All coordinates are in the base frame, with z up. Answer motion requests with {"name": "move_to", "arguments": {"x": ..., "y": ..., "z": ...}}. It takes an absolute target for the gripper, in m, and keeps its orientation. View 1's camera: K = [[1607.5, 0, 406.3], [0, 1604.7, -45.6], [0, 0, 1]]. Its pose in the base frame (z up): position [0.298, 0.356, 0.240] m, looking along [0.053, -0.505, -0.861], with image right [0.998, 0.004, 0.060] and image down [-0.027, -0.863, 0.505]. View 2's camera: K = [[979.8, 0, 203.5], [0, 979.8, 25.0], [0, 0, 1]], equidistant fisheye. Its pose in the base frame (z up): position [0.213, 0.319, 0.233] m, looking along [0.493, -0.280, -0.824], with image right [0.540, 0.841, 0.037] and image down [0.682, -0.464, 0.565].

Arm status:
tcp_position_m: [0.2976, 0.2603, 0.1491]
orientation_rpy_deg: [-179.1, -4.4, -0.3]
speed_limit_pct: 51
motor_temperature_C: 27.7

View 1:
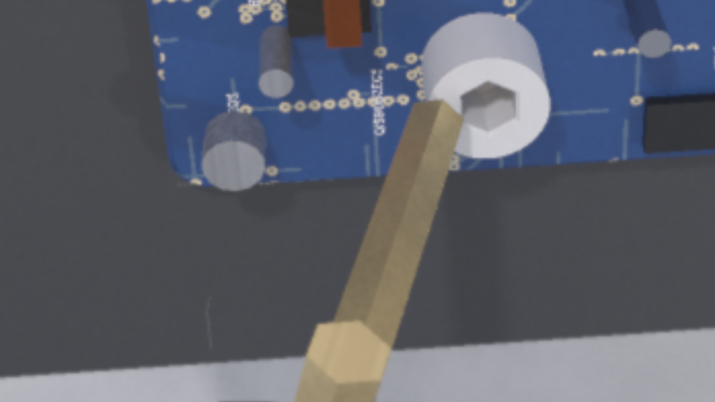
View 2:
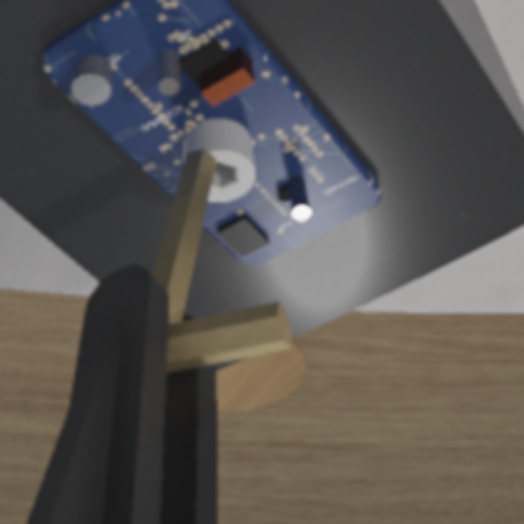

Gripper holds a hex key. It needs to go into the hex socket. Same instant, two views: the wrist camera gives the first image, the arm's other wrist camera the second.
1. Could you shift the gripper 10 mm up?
{"name": "move_to", "arguments": {"x": 0.2976, "y": 0.2603, "z": 0.1591}}

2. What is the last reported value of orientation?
[-179.1, -4.4, -0.3]
